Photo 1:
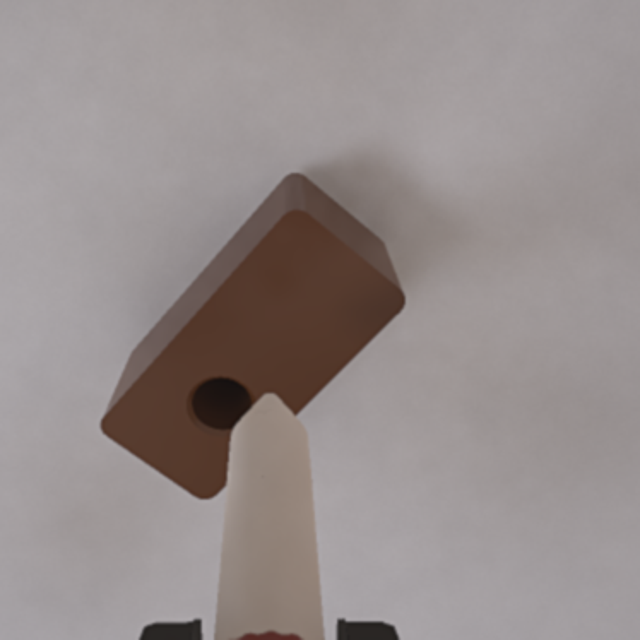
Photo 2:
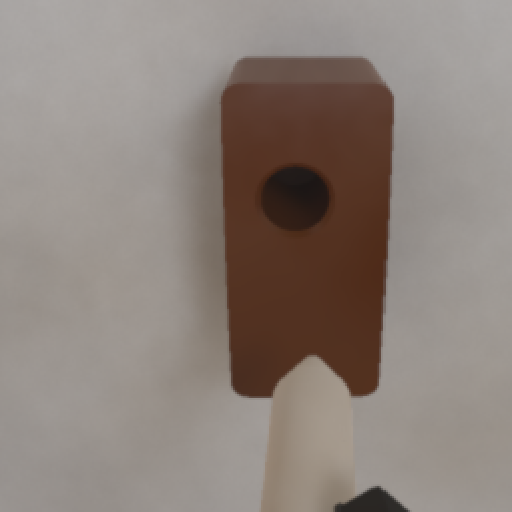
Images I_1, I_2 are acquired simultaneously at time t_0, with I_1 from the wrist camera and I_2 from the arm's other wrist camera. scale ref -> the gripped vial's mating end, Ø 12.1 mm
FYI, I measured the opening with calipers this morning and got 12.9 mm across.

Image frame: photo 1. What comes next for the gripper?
Shift the gripped vial 9 mm to the left and 18 mm further from the camera. Then push it straight in.
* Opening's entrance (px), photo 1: [221, 406]
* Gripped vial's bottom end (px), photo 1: [269, 400]
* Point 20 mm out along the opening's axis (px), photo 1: [211, 468]
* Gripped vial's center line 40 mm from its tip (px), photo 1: [269, 606]
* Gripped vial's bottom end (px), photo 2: [312, 363]
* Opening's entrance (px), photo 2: [295, 200]
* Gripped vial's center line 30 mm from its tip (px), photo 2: [309, 483]
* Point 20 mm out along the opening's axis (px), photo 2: [296, 244]
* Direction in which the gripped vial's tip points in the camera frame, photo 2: [0.02, -0.27, 0.96]
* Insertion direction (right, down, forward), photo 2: [-0.02, -0.28, 0.96]
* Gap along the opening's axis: 24 mm
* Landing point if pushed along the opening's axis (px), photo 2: [309, 296]
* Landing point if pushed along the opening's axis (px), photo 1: [272, 335]
